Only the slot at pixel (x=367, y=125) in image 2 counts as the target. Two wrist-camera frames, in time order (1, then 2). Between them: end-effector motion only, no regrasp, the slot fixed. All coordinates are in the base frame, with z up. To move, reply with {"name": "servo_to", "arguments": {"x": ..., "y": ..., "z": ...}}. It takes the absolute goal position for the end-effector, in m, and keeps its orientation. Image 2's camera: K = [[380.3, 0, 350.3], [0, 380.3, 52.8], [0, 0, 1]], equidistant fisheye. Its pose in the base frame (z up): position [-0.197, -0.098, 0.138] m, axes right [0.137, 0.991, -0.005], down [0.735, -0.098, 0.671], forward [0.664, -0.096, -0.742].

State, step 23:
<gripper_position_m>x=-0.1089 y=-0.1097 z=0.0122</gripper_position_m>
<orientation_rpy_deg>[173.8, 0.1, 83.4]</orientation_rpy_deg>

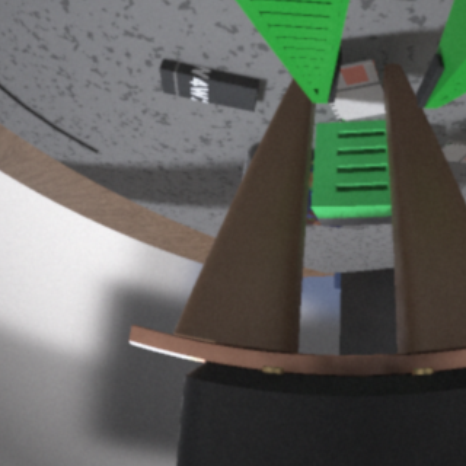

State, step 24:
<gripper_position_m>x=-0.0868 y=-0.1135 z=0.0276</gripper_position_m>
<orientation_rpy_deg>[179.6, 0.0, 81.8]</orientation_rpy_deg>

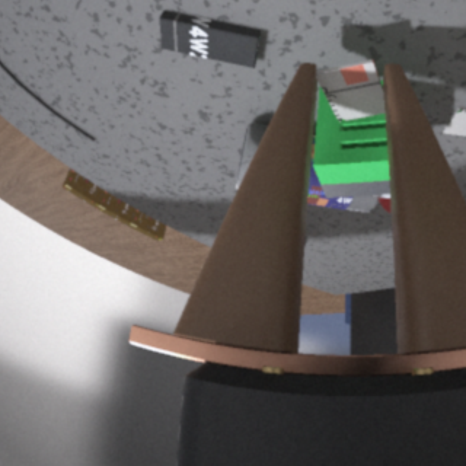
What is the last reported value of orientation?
[179.6, 0.0, 81.8]
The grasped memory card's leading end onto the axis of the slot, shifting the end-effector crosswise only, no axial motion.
{"name": "servo_to", "arguments": {"x": -0.0868, "y": -0.1131, "z": 0.0257}}
